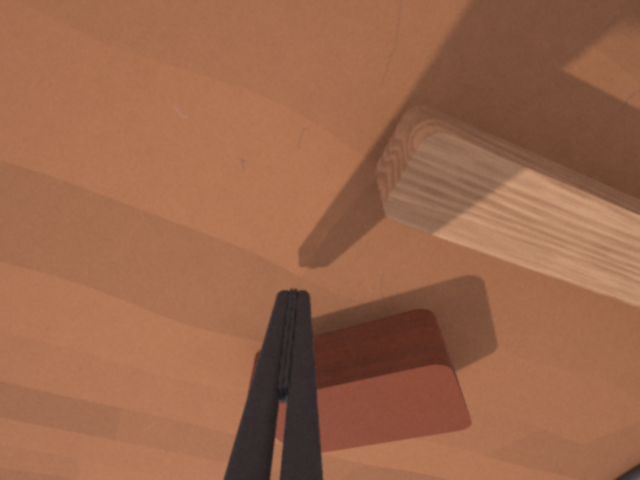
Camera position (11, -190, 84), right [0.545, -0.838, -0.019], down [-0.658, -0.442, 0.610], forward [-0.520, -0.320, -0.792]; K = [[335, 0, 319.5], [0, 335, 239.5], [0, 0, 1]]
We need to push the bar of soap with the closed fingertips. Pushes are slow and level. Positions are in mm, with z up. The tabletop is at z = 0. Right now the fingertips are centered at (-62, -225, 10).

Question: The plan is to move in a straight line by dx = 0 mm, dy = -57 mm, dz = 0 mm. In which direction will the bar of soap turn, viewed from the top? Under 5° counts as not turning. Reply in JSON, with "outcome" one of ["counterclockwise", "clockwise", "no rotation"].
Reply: {"outcome": "clockwise"}

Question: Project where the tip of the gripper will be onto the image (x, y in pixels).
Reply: (424, 355)
